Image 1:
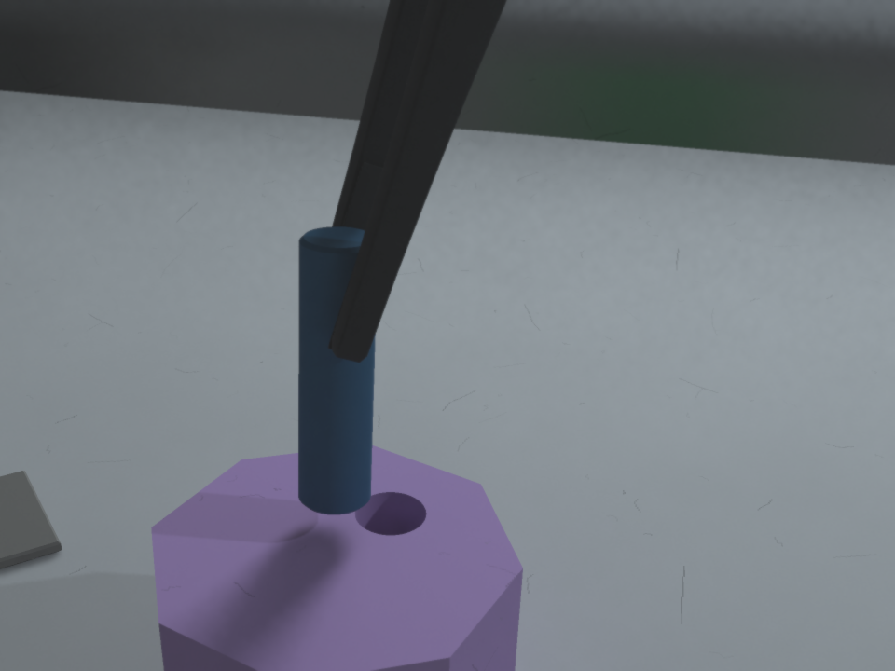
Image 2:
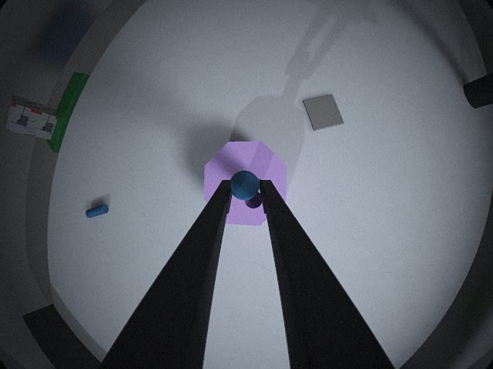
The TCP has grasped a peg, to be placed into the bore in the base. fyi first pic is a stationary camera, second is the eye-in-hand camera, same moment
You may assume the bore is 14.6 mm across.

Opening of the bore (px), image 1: (390, 513)
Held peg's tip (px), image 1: (334, 498)
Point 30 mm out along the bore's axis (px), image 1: (392, 386)
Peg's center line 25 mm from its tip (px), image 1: (336, 383)
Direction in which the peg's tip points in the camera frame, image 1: [-0.05, 0.93, 0.38]
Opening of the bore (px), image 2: (253, 199)
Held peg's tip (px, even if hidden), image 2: (251, 184)
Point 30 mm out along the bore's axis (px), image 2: (246, 201)
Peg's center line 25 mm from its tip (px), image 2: (248, 184)
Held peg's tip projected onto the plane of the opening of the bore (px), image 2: (252, 184)
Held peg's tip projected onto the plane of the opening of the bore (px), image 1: (334, 523)

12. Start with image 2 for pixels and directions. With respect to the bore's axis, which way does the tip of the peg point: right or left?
Left

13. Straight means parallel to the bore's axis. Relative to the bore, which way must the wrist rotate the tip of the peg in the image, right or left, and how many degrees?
Right, 5 degrees

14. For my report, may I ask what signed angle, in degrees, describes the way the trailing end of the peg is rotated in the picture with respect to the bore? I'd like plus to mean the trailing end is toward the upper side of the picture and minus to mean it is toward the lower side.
-3°

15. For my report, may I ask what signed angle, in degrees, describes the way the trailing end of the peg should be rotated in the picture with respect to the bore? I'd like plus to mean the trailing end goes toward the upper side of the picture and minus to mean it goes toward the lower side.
+3°

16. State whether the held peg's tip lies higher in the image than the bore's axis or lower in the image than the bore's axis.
Higher
